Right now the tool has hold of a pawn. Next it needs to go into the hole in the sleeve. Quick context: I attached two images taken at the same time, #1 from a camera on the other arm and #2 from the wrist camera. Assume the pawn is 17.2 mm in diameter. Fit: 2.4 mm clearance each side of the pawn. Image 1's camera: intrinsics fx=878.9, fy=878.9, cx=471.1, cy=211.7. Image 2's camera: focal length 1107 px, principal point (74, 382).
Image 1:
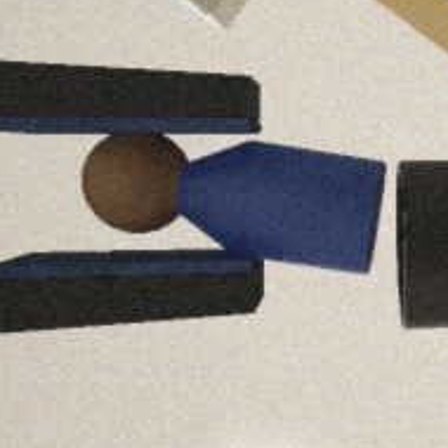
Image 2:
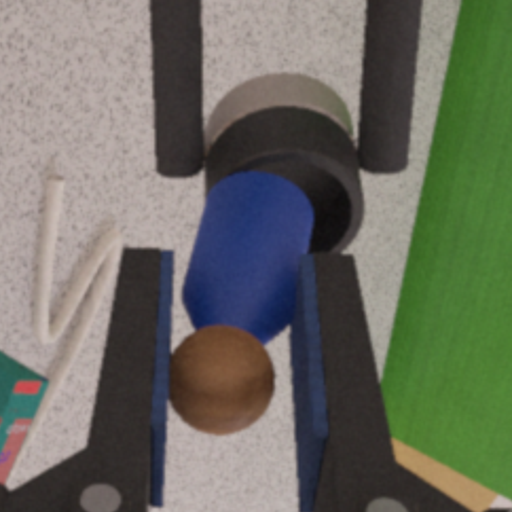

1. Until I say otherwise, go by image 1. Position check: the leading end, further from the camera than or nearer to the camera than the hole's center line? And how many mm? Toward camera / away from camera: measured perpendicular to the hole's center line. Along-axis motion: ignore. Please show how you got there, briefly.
Image 1: leading end at (378, 218), hole at (400, 245)
Image 2: leading end at (258, 212), hole at (283, 217)
Let g be the gap along the axis, d the offset away from image 1's camera, and s the offset downward in image 1
s ≈ -4.1 mm
In image 1 it looks 3.2 mm out along the axis: 1.0 g + 0.05 d = 3.2
In image 2 it looks -1.2 mm out along the axis: 0.62 g + 0.78 d + 0.05 s = -1.2
Solving: g = 3.4 mm, d = -4.0 mm
Answer: 4.0 mm nearer

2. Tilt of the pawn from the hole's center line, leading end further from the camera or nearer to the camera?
nearer

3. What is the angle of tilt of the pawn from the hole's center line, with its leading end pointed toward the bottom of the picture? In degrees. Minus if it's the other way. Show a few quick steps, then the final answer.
Leading end at (378, 218)
30 mm back along its center line: (175, 186)
If it were straight, that would be at (169, 223)
The difference has a component of 37.2 px toward the top of the picture
At about 6.85 px/mm, that's 37.2 / 6.85 = 5.4 mm
Its back end leans asin(5.4 / 30) = 10° that way, so its leading end points toward the bottom of the picture
Answer: 10

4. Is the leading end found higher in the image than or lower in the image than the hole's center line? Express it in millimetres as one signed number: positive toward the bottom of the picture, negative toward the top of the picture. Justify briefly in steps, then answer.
Leading end at (378, 218), hole at (400, 245)
Gap along the axis ≈ 3.4 mm
Pushed straight in, it lands at (400, 217)
Its miss has a component of 27.0 px toward the top of the picture
Scale that way ≈ 6.57 px/mm
Offset = 27.0 / 6.57 = 4.1 mm
Answer: -4.1

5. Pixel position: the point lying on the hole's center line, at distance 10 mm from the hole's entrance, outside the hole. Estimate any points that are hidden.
(334, 246)

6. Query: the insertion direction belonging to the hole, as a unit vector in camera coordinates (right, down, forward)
[0.99, -0.02, 0.14]

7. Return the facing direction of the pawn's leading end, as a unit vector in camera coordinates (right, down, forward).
[0.99, 0.16, 0.07]

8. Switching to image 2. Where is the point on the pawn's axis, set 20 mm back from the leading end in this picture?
(237, 301)

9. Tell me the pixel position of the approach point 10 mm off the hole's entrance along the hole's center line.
(286, 256)

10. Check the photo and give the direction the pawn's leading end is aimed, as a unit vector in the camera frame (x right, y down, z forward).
[0.25, -0.76, 0.60]

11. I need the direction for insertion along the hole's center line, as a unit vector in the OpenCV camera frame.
[0.08, -0.73, 0.68]

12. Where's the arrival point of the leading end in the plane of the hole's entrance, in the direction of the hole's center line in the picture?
(257, 198)
